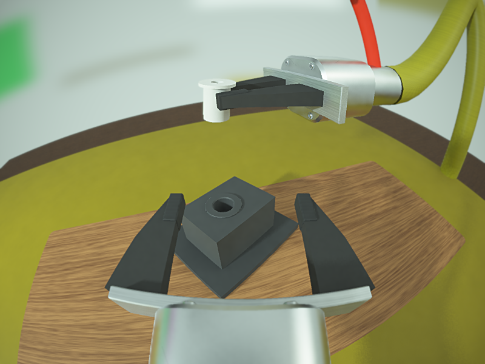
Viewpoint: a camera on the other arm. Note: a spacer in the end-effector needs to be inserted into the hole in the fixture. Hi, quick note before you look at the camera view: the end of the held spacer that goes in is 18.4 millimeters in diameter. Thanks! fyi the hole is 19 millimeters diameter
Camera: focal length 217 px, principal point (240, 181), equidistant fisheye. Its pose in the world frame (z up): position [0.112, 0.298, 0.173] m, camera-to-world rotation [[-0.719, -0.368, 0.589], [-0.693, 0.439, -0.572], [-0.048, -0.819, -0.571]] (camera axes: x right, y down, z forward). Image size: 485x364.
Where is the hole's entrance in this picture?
(223, 204)
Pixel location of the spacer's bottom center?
(216, 117)
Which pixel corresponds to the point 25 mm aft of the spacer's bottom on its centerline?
(217, 83)
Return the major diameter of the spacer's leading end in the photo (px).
26 px
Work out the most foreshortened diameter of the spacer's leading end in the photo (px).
9 px
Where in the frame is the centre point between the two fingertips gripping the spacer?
(213, 98)
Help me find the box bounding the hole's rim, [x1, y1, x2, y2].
[212, 197, 233, 211]
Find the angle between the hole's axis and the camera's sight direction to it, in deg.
50°
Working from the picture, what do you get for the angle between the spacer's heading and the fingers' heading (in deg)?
83°
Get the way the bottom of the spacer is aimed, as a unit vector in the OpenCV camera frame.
[-0.06, 0.79, 0.61]
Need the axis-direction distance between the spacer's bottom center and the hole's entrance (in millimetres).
79.1 mm
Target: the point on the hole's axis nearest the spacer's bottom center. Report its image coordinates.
(213, 118)
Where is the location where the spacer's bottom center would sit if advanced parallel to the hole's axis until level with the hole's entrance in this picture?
(225, 203)
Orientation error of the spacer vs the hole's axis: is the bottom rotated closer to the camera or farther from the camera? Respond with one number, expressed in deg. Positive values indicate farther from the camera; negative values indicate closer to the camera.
4
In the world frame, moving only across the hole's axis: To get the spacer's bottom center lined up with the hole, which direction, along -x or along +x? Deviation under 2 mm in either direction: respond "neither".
neither
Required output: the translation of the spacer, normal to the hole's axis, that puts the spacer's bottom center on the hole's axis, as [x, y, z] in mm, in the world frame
[0.6, 2.4, 0.0]
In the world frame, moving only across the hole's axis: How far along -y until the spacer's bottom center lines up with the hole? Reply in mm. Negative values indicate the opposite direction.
-2.4
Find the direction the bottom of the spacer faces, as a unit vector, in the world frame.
[0.11, 0.04, -0.99]
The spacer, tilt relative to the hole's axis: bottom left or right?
left
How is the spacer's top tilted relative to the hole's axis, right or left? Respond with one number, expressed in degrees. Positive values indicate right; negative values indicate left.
6
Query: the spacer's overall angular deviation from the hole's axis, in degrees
7°
